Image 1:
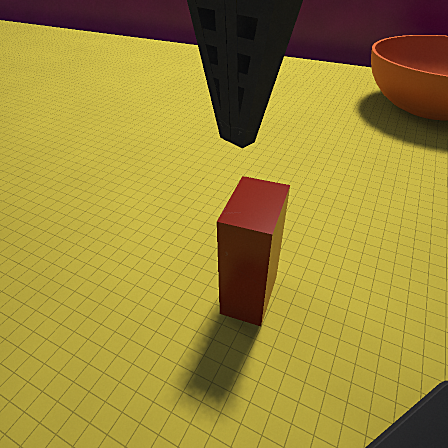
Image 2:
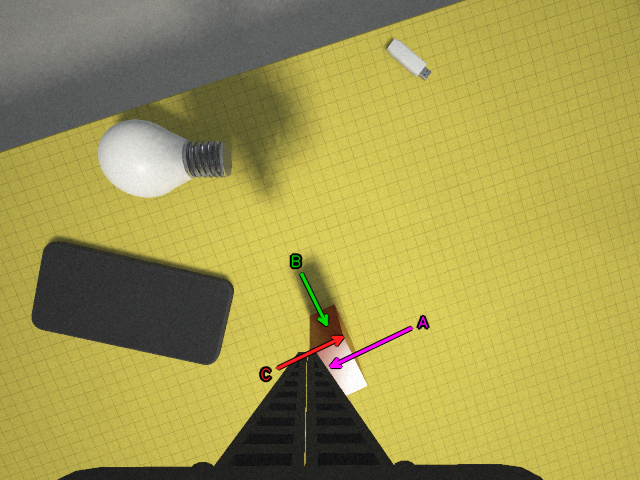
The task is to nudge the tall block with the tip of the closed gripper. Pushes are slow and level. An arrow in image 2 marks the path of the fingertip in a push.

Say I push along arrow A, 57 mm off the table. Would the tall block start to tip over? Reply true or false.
true
